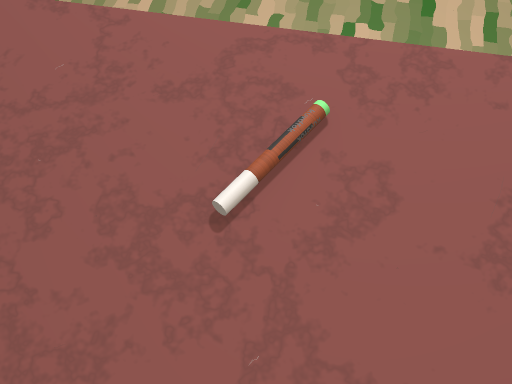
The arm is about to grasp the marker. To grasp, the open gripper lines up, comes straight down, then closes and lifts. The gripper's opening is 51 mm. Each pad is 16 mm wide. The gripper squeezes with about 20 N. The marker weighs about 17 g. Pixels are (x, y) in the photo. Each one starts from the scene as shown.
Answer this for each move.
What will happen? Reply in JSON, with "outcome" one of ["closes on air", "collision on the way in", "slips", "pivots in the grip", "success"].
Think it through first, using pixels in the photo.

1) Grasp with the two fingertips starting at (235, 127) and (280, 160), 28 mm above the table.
Way in: clear.
Between the pads: nothing. They close 12 mm short of it.
Answer: {"outcome": "closes on air"}

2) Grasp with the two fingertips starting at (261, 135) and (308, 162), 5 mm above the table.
Way in: clear.
The fingers overlap it by 11 mm from their tips.
Width at the pads: 16 mm
Once gripped, the pads press on it head-on.
Weight: about 17 g
Center of mass: (273, 155), 13 mm horizontally from the middle of where it's gripped
The pads can hold that.
Answer: {"outcome": "success"}

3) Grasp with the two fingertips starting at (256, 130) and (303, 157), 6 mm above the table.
Way in: clear.
The fingers overlap it by 10 mm from their tips.
Width at the pads: 15 mm
Once gripped, the pads press on it head-on.
Weight: about 17 g
Center of mass: (273, 155), 14 mm horizontally from the middle of where it's gripped
The pads can hold that.
Answer: {"outcome": "success"}

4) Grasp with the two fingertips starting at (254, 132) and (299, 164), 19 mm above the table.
Way in: clear.
Between the pads: nothing. They close 3 mm short of it.
Answer: {"outcome": "closes on air"}

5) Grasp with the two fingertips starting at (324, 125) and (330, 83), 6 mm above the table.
Way in: a finger hits the marker at (316, 121).
Answer: {"outcome": "collision on the way in"}

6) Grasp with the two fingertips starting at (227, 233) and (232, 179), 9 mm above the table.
Way in: a finger hits the marker at (240, 176).
Answer: {"outcome": "collision on the way in"}
